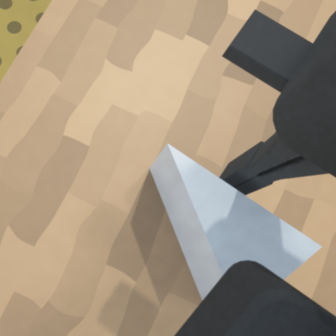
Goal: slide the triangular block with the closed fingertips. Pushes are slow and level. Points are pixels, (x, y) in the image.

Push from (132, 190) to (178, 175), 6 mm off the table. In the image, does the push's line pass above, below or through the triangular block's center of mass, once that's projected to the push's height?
Above it

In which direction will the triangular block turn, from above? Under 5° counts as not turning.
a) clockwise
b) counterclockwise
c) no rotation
a
